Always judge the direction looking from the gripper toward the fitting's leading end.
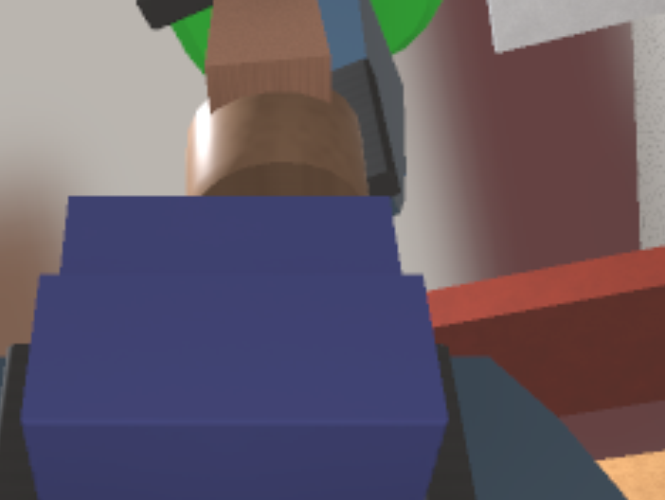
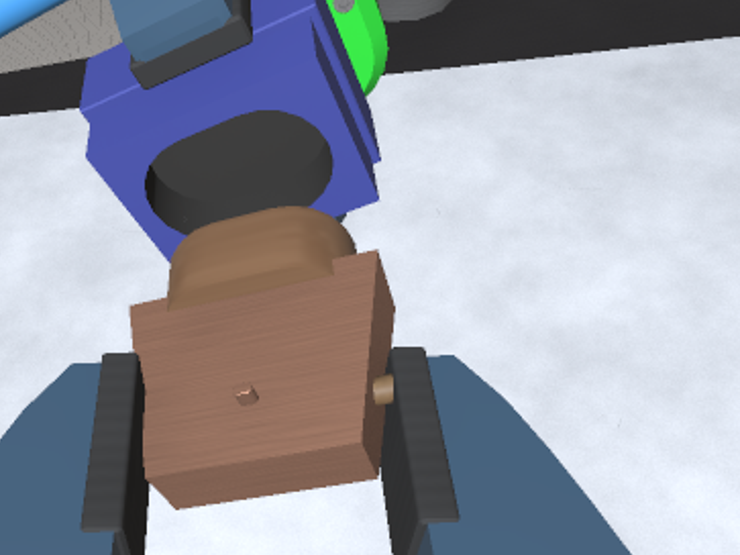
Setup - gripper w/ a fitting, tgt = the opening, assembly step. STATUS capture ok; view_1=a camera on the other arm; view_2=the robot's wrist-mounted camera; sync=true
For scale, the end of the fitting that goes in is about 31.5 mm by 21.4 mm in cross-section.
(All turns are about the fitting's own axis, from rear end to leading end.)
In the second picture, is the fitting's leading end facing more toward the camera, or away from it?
Away
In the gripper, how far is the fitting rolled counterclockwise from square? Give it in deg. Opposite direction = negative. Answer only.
19
